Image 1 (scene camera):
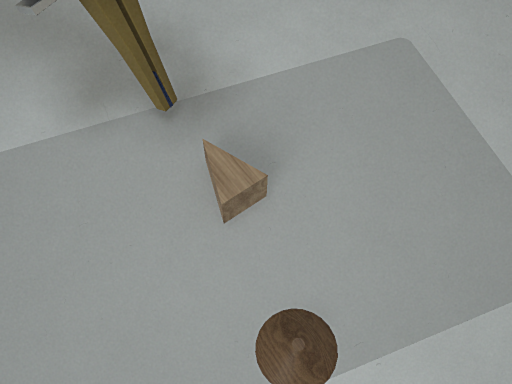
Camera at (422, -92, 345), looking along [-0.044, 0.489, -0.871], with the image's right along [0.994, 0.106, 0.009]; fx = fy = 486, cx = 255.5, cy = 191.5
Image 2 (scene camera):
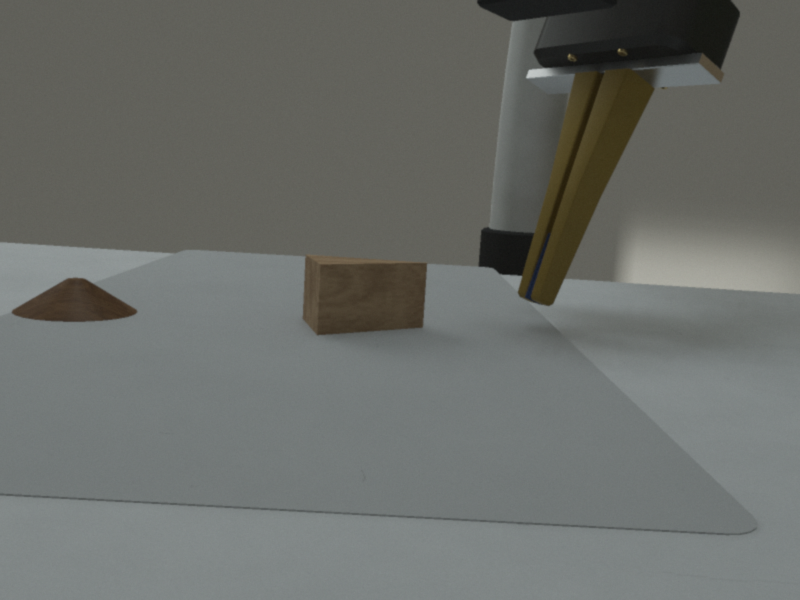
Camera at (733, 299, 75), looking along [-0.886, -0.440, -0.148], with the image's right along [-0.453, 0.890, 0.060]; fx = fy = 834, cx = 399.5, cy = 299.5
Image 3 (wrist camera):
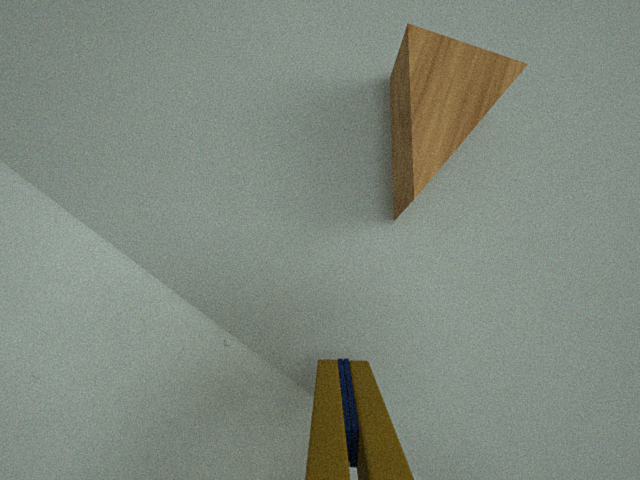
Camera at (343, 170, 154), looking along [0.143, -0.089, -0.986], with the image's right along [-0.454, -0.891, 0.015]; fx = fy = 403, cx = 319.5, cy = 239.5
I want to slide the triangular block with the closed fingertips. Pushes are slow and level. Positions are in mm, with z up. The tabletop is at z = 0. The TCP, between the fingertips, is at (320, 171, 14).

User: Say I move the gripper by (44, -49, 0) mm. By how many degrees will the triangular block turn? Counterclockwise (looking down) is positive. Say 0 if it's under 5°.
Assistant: 0
